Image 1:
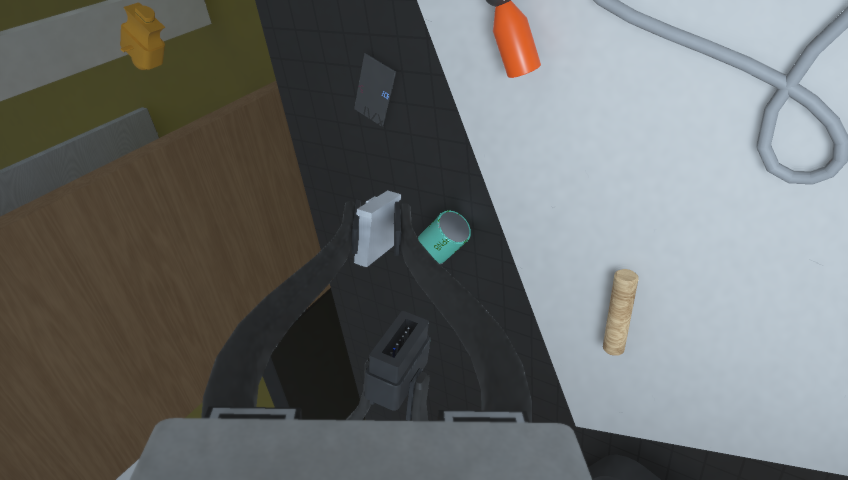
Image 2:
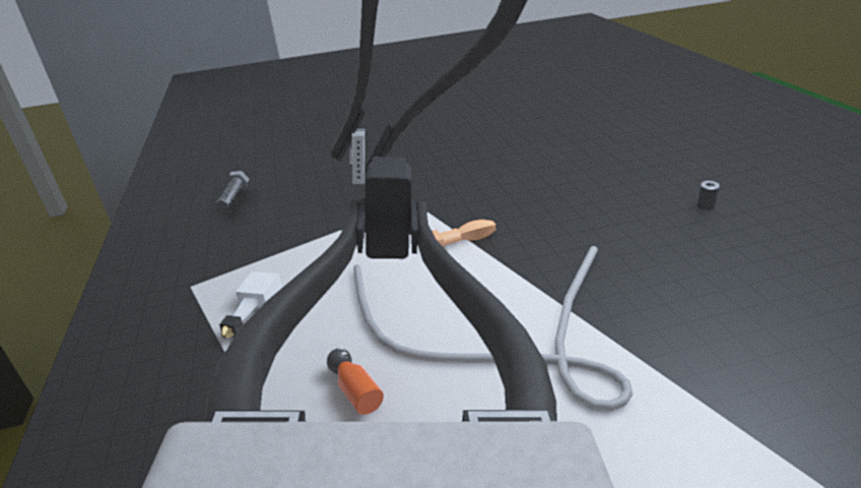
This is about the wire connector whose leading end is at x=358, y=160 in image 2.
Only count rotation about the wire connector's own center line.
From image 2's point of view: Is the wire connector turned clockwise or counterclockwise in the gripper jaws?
Counterclockwise
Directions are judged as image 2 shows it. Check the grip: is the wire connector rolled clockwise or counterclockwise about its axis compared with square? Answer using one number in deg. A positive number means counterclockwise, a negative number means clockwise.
27
